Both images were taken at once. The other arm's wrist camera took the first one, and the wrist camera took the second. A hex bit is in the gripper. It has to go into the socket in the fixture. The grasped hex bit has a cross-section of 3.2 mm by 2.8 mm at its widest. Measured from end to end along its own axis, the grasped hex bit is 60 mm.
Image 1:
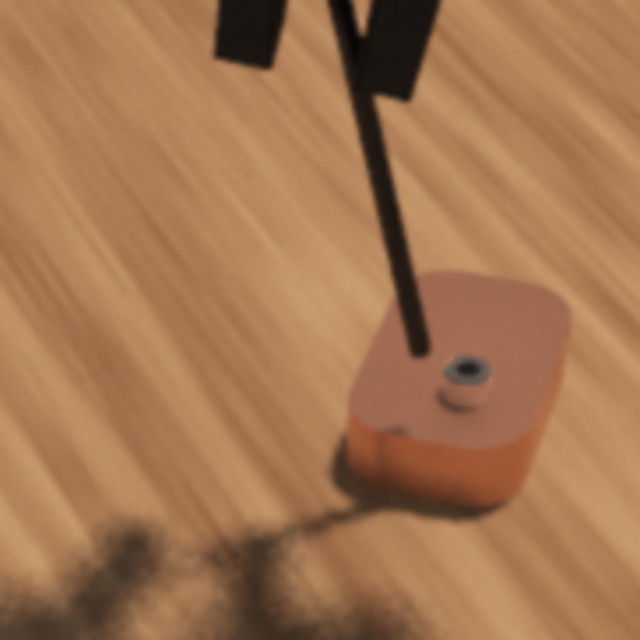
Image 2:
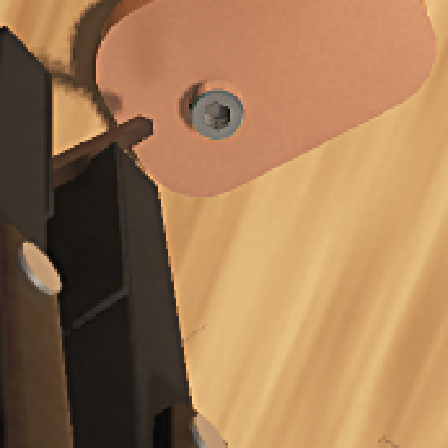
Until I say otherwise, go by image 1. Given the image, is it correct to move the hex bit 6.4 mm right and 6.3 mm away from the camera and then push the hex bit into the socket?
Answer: Not yet. Swing the hex bit's rear end 16° right and 4° toward the camera, pivoting on its leading end. Roll it 9° clockwise, as seen from its rear end. Then make that move, and slide it straight in.
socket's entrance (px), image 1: (467, 368)
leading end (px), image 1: (421, 353)
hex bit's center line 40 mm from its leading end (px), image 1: (353, 57)
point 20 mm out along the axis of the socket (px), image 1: (480, 236)
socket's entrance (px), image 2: (217, 116)
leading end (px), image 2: (141, 127)
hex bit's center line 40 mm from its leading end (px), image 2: (76, 162)
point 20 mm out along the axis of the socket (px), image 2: (216, 174)
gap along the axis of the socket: 6.4 mm
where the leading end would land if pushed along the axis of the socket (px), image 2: (143, 110)
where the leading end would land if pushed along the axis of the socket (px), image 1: (418, 394)
